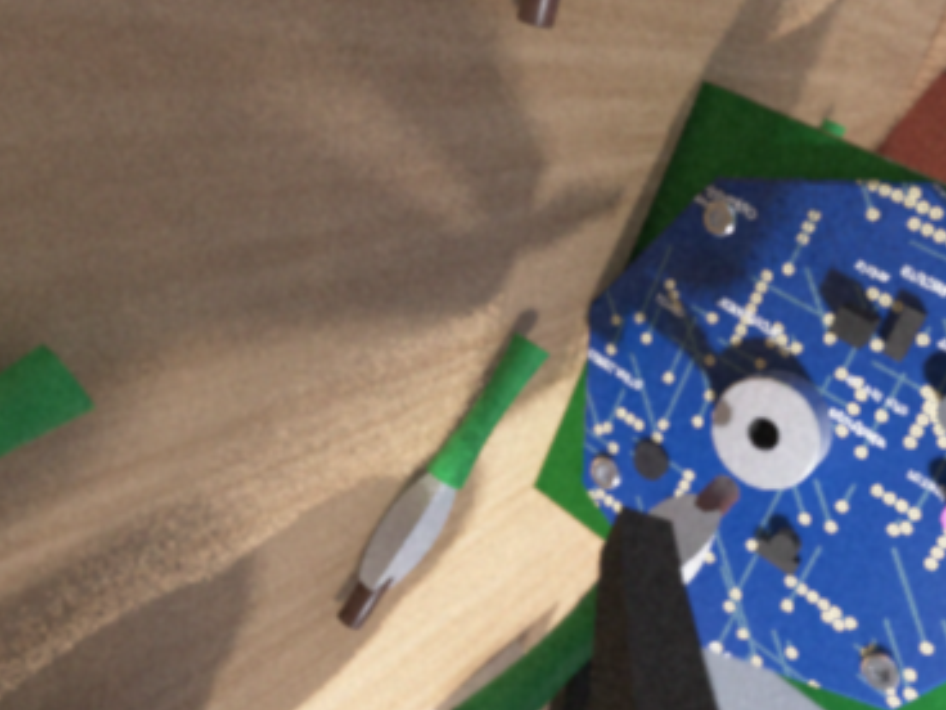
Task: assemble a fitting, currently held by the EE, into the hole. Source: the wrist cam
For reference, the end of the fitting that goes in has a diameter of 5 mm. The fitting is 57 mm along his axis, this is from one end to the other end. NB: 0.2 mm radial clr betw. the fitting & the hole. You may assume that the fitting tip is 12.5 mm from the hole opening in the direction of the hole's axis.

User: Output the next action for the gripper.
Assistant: Tilt the fitting's back end 6° right and 11° up in the image, pivoting on its tip. Shift the fitting 1.8 mm right and 6.1 mm up in the image. Then guide it straight in.
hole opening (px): (763, 434)
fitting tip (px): (725, 488)
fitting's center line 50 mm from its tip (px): (517, 695)
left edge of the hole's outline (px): (748, 431)
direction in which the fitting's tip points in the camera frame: [0.56, -0.24, 0.79]
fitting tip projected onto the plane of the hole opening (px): (753, 467)
